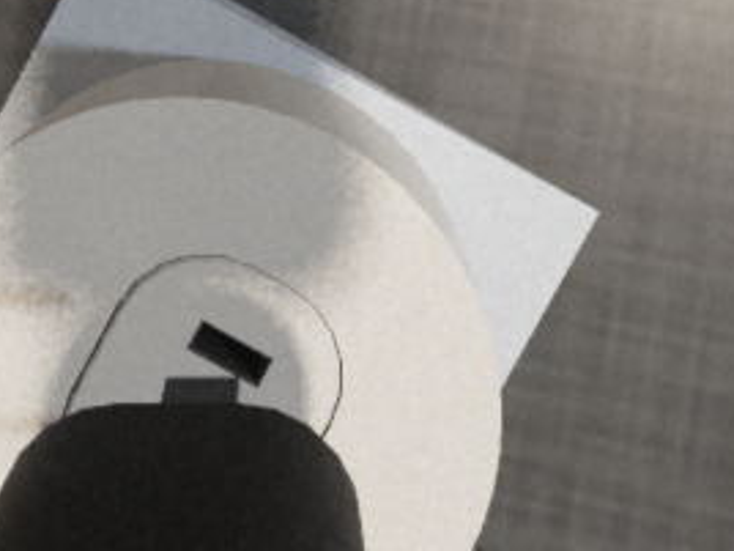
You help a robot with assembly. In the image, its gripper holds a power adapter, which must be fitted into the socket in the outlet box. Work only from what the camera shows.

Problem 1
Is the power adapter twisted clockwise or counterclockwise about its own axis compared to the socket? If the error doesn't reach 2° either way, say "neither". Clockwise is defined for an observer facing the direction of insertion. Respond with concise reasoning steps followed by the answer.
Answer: Across its tip, its midline runs from (166, 456) to (239, 456)
Matched to the socket, that would run from (171, 439) to (235, 473)
So it's rolled about 28° counterclockwise
=> counterclockwise
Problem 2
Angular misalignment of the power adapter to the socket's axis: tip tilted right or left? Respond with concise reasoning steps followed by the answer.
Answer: Tip at (203, 456)
10 mm back along its center line: (192, 526)
If it were straight, that would be at (186, 526)
The difference has a component of 5.9 px right
At about 12.88 px/mm, that's 5.9 / 12.88 = 0.5 mm
Its back end leans asin(0.5 / 10) = 3° that way, so its tip points left
=> left
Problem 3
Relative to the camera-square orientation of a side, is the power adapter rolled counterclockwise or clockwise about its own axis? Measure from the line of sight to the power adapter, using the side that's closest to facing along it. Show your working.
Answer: Across its tip, its midline runs from (166, 456) to (239, 456)
Square to the camera, that would run from (167, 450) to (238, 461)
So it's rolled about 8° counterclockwise
=> counterclockwise
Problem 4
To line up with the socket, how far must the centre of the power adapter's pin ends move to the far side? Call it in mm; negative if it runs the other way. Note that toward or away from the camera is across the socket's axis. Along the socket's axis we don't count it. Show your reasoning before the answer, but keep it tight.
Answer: Tip at (203, 456), socket at (200, 408)
Gap along the axis ≈ 14.4 mm
Pushed straight in, it lands at (221, 378)
Its miss has a component of 34.7 px to the near side
Scale that way ≈ 9.81 px/mm
Offset = 34.7 / 9.81 = 3.5 mm
=> 3.5
